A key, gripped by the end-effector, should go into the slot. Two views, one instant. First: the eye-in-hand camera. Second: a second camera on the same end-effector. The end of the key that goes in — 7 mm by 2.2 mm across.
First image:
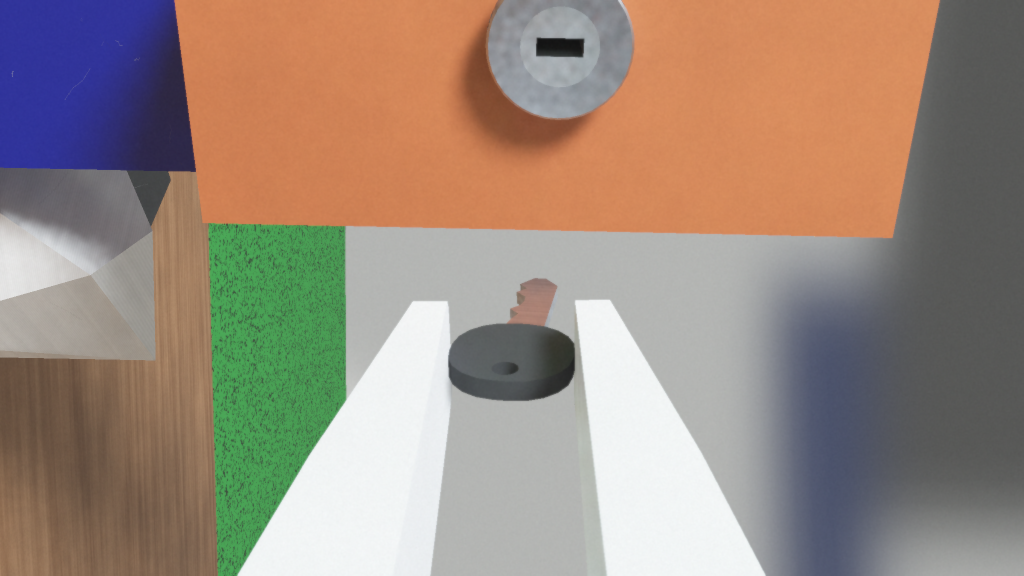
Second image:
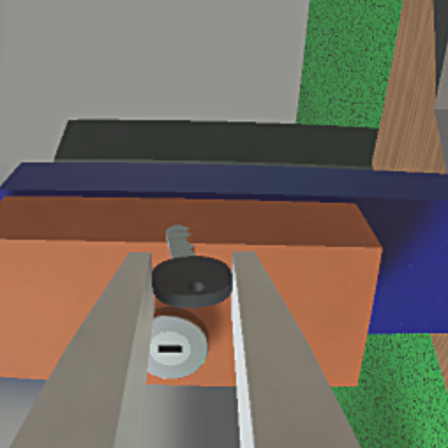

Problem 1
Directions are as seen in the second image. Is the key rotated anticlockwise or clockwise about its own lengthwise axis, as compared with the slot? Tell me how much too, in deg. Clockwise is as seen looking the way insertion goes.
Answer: 2 degrees anticlockwise
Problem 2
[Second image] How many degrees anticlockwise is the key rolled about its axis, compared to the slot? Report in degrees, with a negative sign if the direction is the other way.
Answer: 2
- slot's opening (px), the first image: (560, 47)
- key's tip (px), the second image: (176, 228)
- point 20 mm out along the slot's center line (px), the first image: (564, 74)
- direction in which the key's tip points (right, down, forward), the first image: [0.17, -0.40, 0.90]
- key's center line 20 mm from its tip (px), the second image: (186, 262)
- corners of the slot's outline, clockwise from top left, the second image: (157, 344), (182, 345), (182, 353), (157, 352)
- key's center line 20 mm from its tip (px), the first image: (522, 333)
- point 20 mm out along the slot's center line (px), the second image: (166, 388)
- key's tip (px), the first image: (540, 284)
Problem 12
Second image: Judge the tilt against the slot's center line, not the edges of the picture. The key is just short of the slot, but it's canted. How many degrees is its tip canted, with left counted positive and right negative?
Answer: +9°
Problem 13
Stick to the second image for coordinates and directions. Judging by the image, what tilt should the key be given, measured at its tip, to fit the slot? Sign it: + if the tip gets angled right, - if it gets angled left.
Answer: 9°
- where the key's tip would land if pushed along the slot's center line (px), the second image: (177, 226)
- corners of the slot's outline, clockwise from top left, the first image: (536, 37), (584, 38), (583, 57), (535, 56)
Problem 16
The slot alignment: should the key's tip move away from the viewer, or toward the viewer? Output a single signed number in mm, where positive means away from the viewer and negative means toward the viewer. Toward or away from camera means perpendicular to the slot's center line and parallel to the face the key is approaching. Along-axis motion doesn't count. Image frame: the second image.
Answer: 41.7
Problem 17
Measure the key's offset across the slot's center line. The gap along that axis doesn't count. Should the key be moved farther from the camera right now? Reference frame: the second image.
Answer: Yes
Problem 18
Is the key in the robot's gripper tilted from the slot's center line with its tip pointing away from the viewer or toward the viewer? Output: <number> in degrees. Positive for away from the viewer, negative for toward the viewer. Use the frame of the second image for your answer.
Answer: 0
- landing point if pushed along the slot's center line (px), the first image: (540, 280)
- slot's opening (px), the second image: (170, 348)
